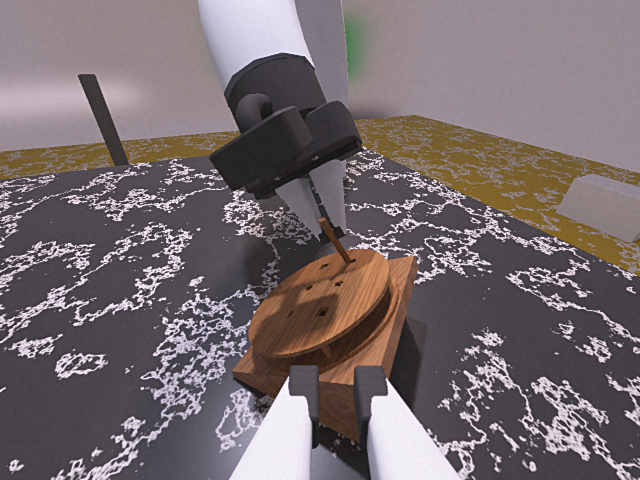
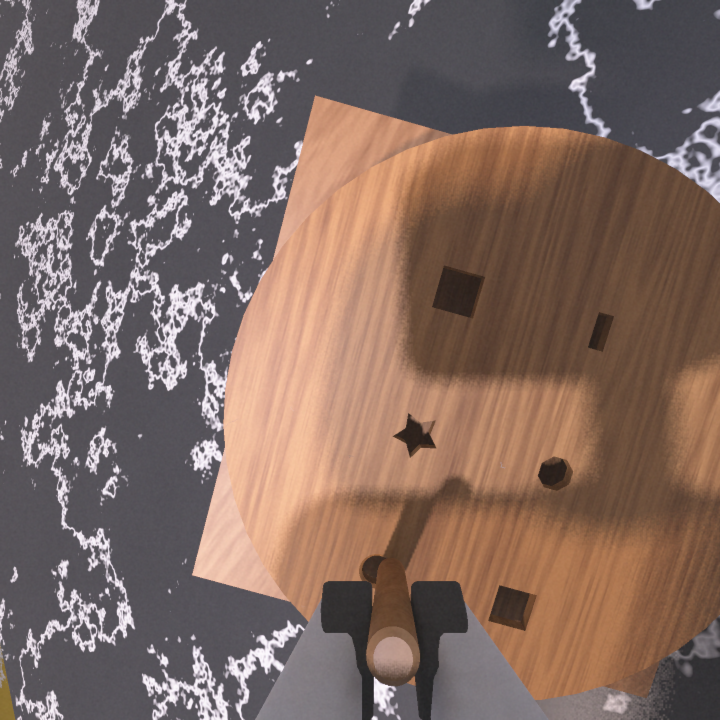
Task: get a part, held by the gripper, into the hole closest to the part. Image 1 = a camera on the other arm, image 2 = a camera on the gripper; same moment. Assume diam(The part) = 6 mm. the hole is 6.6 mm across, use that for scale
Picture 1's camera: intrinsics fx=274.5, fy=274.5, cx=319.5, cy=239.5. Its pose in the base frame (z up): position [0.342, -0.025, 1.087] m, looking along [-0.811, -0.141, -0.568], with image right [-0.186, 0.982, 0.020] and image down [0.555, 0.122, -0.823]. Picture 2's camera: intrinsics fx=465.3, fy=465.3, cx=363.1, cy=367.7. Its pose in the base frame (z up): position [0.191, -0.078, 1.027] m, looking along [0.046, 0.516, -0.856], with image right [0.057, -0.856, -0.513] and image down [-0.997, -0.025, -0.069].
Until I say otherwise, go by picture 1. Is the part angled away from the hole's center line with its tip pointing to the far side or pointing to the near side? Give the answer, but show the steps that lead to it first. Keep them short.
If it were straight, the part would be seen about 65° from end-on
It's seen about 47° from end-on
Its back end leans 65 - 47 = 18° to the near side, so its tip points to the far side
So: Far side

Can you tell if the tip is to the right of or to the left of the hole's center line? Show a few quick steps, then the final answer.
Tip at [348, 261], hole at [352, 261]
Gap along the axis ≈ 0.9 mm
Pushed straight in, it lands at [348, 262]
Its miss has a component of 3.5 px left
Scale that way ≈ 1.13 px/mm
Offset = 3.5 / 1.13 = 3.1 mm
So: Left
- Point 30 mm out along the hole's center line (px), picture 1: [337, 232]
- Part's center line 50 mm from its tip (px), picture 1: [323, 222]
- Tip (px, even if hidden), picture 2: [391, 571]
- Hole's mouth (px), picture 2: [377, 571]
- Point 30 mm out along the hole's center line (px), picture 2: [380, 670]
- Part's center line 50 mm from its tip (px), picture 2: [392, 649]
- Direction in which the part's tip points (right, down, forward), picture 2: [0.05, 0.24, 0.97]
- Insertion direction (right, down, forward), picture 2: [0.01, -0.08, 1.00]
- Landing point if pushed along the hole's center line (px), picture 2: [391, 569]

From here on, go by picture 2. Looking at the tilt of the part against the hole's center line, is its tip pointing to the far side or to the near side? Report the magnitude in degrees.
Far side, 19 degrees

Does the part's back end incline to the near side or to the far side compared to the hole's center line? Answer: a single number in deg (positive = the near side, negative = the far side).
19

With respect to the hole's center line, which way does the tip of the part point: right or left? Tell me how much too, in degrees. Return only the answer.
Right, 1 degree

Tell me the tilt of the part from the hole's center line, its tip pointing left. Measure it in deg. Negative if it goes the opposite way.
-1
